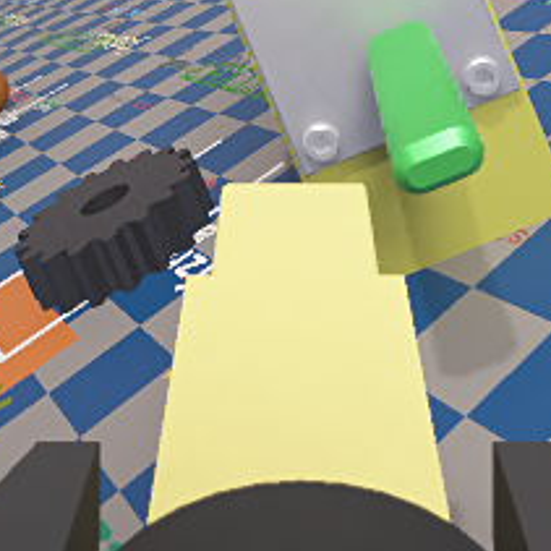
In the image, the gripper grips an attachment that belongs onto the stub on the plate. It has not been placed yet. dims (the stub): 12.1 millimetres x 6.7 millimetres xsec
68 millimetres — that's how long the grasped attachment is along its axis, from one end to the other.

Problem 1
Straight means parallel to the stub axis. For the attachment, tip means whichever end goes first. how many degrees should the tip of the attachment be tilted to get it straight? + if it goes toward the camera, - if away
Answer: -3.9°
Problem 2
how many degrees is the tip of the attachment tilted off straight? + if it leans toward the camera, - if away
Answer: +3.9°
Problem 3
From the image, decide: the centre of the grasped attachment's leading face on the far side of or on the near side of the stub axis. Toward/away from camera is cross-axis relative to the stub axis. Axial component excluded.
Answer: far side
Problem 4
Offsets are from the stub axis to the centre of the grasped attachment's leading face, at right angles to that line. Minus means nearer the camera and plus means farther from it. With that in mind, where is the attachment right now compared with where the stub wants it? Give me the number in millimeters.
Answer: +4.8 mm
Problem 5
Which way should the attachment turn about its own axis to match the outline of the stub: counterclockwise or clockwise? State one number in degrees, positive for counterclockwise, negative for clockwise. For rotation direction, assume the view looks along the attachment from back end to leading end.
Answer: 22.6
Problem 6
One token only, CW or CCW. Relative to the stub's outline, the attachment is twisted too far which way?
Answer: CW
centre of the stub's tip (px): (440, 166)
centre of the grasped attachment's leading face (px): (294, 229)
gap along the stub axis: 0.6 mm
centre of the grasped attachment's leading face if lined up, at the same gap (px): (441, 168)
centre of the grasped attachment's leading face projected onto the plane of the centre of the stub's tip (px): (294, 227)
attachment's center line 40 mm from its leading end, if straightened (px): (294, 470)
